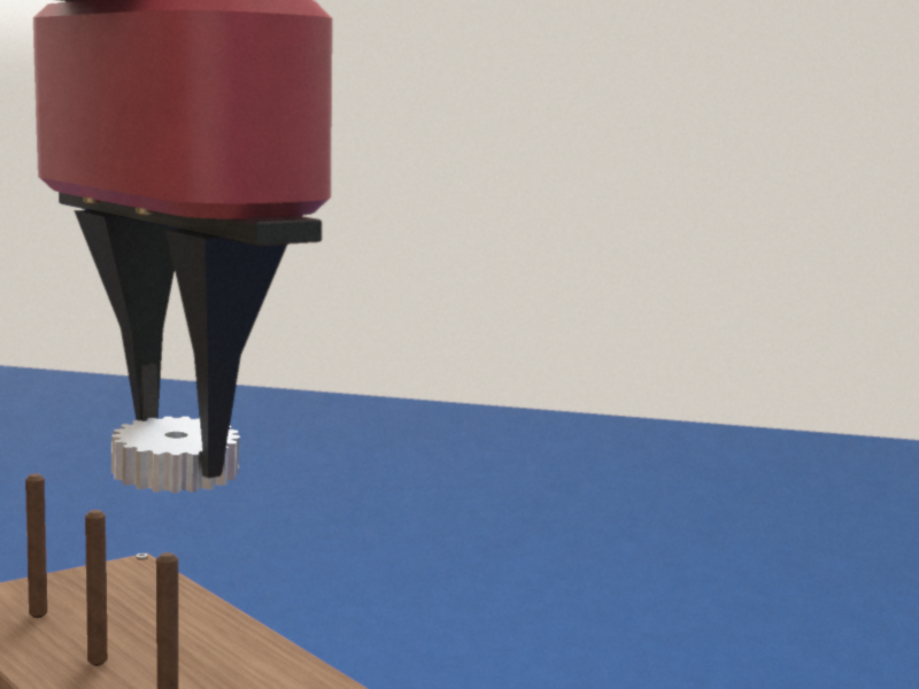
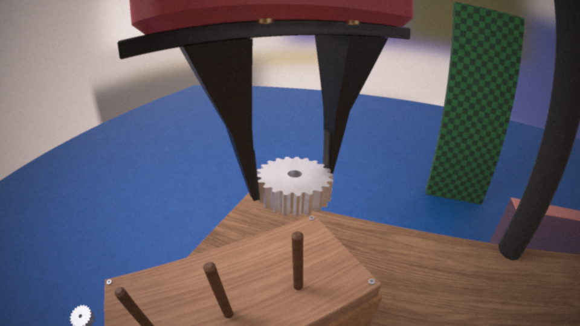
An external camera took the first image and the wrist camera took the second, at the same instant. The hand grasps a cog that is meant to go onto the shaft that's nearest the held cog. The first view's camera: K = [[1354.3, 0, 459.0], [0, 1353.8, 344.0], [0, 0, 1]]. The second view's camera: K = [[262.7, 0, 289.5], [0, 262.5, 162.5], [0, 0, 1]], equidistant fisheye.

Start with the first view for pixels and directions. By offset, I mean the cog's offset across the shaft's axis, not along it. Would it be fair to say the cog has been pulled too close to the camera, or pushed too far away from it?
pushed
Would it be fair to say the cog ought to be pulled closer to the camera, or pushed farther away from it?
pulled
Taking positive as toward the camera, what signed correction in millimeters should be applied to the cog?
+1 mm
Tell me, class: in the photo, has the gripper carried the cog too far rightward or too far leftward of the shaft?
It has carried it too far rightward.
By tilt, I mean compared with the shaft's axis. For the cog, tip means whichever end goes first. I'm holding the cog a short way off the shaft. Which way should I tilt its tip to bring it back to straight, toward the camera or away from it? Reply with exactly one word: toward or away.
toward
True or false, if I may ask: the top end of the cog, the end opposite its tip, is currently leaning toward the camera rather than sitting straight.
True
